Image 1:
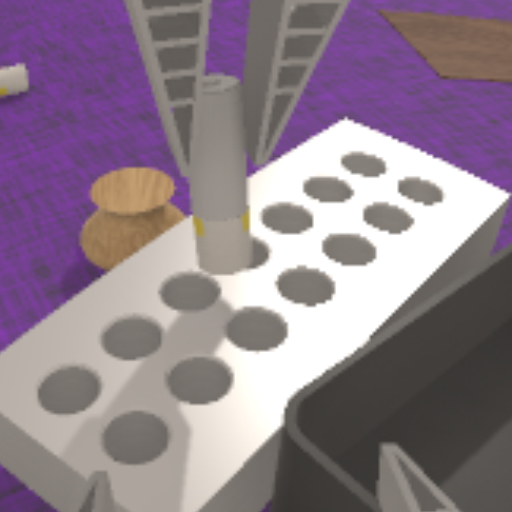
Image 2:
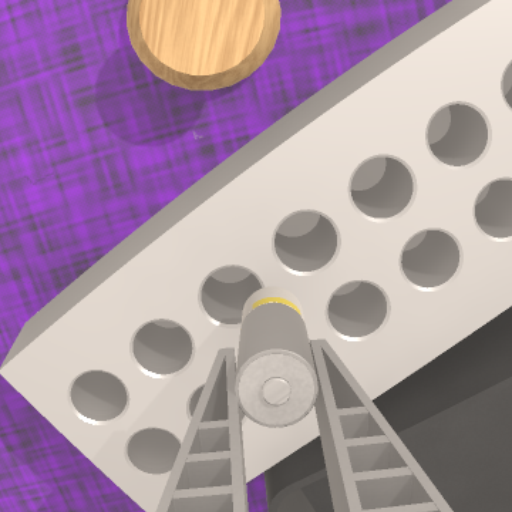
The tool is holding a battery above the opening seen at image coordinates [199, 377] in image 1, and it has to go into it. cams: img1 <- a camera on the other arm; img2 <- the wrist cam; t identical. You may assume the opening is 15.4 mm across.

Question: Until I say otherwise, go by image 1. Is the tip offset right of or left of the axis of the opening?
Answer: Right

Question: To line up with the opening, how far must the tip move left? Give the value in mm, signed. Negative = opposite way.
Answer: 6

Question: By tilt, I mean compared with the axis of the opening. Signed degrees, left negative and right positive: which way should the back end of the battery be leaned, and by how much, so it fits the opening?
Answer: +5°

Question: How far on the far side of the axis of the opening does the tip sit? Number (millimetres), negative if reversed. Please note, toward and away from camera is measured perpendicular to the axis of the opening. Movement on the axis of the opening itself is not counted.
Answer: 33

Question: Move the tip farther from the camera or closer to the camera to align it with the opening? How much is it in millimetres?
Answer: 33 mm closer

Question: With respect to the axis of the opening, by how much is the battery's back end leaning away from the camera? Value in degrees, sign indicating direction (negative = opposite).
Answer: 7
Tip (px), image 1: (224, 261)
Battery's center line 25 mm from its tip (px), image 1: (217, 177)
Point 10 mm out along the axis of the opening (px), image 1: (198, 349)
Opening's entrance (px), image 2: (217, 408)
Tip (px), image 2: (272, 315)
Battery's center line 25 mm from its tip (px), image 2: (274, 346)
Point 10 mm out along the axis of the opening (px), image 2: (218, 428)
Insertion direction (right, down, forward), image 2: [-0.07, -0.48, 0.87]
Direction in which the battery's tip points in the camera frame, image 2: [-0.01, -0.35, 0.94]
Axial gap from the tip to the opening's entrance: 9 mm
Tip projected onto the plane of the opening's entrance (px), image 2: (269, 300)
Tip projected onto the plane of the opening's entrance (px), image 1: (224, 288)

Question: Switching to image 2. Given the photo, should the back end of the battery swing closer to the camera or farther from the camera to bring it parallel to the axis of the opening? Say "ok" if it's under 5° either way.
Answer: Farther

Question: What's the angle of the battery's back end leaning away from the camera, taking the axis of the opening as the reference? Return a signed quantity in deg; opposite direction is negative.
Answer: -9
